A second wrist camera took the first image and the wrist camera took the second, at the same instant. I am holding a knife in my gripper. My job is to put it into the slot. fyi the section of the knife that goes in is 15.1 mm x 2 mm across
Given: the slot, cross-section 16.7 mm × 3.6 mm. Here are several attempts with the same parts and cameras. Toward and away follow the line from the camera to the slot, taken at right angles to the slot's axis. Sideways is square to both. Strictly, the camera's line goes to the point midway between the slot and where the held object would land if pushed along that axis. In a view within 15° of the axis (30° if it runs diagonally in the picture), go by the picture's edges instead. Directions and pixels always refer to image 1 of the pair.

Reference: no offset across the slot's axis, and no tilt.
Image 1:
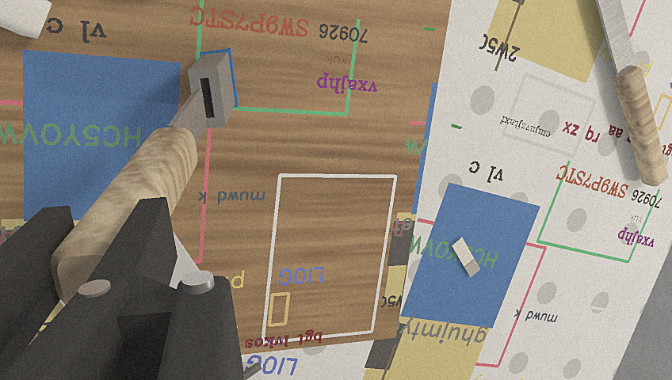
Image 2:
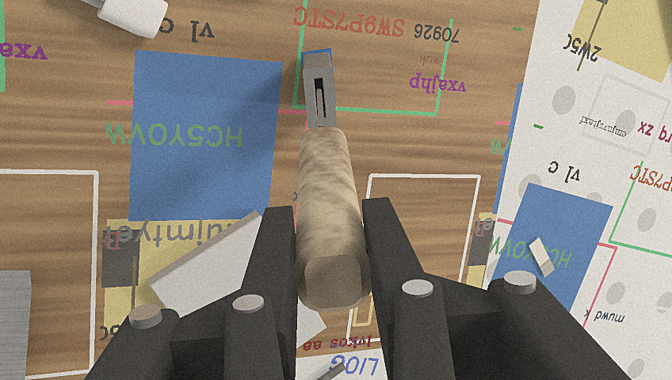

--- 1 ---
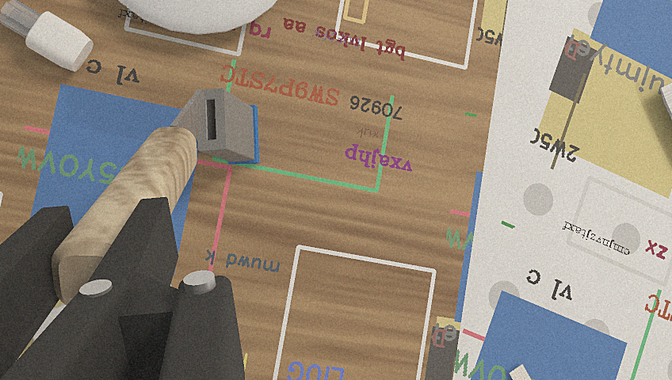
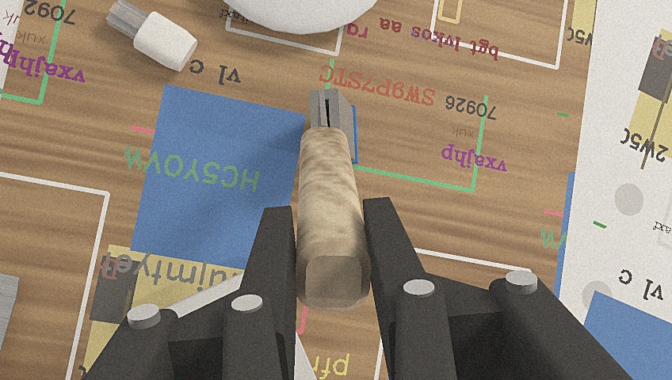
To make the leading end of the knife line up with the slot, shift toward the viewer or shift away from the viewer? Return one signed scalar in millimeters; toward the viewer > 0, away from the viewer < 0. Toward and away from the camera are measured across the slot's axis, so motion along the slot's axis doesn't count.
+2.3
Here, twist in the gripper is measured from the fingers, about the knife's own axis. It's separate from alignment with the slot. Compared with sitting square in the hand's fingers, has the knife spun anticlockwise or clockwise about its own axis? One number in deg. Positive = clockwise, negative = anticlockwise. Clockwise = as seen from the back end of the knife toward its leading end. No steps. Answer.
+7
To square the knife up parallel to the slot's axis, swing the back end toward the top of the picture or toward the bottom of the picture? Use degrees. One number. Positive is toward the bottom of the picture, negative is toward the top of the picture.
-16
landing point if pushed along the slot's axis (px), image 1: (210, 108)
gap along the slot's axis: 8.3 mm

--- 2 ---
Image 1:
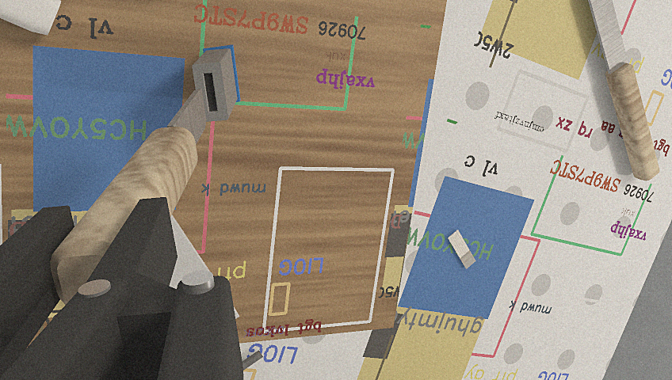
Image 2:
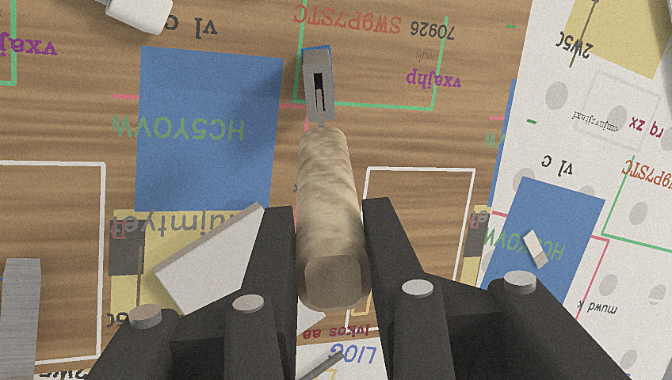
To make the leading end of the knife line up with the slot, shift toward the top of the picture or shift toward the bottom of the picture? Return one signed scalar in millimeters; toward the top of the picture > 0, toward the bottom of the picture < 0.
0.0
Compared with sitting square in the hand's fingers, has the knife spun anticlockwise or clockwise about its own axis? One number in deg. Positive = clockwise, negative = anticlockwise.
0
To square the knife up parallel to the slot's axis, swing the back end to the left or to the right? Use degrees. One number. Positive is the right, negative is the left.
0
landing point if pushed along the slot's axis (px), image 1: (210, 92)
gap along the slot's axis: 22.5 mm

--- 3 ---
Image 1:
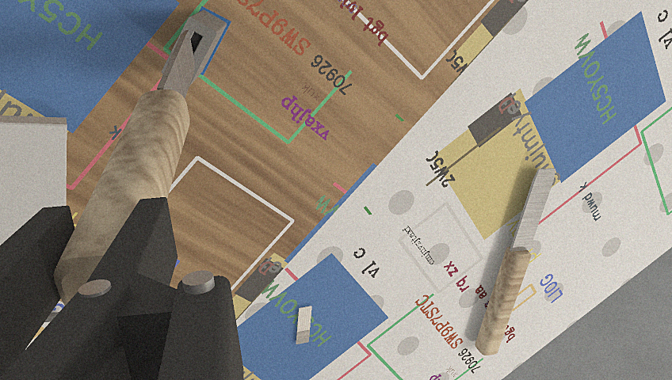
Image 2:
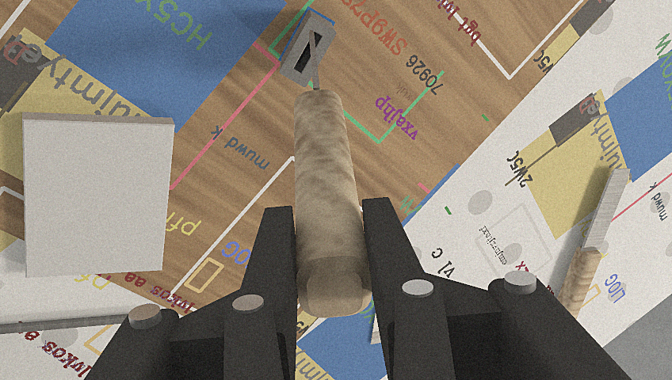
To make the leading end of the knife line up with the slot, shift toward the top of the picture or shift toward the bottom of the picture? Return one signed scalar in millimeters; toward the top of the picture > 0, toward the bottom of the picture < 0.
-3.2
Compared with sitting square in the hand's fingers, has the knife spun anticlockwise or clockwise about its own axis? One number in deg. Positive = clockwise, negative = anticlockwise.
0
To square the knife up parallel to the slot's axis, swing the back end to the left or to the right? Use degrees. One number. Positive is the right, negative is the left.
0
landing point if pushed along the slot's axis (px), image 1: (193, 44)
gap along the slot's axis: 6.3 mm

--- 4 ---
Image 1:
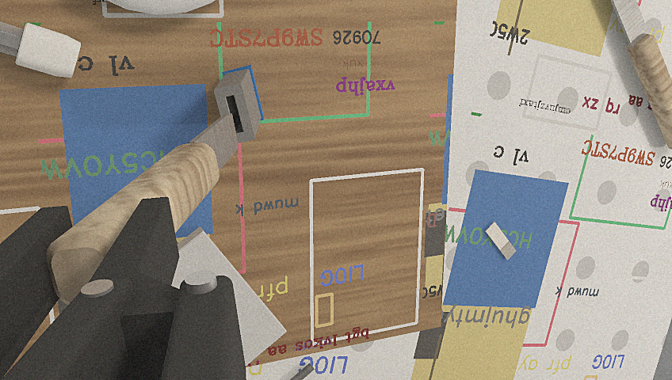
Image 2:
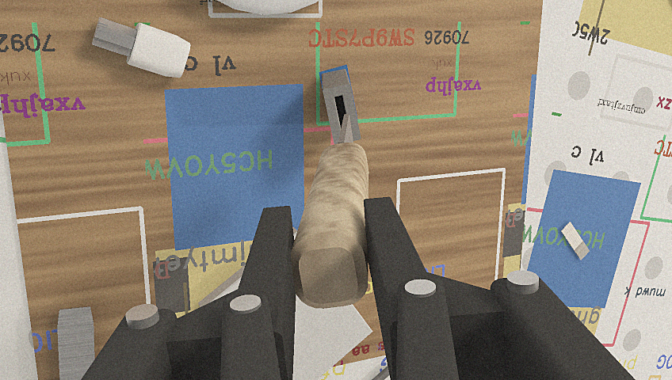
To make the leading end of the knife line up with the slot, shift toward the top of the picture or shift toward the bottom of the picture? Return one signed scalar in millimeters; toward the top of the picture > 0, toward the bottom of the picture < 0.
+0.5
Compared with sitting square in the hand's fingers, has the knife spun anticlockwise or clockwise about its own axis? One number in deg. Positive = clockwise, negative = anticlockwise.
-4
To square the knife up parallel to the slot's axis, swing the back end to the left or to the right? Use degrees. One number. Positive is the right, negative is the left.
+5
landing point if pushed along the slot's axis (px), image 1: (239, 115)
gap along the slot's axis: 22.8 mm

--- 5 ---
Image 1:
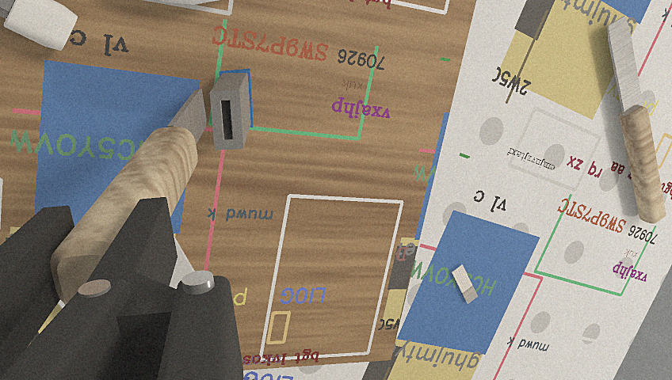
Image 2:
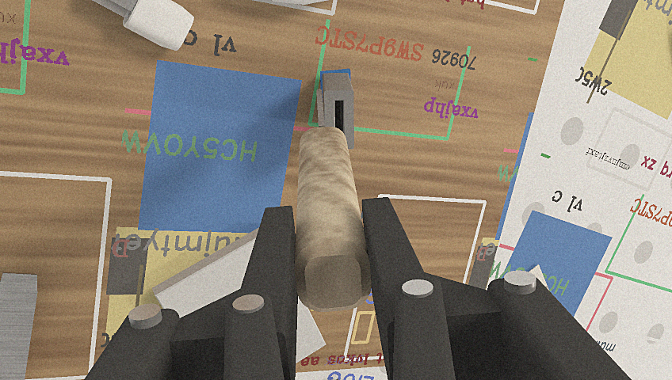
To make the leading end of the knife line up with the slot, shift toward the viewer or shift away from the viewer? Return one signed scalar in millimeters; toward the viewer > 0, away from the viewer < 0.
-3.5
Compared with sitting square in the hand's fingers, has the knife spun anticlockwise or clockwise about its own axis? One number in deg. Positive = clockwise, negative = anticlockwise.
0
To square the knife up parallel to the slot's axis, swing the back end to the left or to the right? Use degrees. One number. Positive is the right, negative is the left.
0
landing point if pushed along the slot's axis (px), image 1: (206, 99)
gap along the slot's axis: 8.5 mm
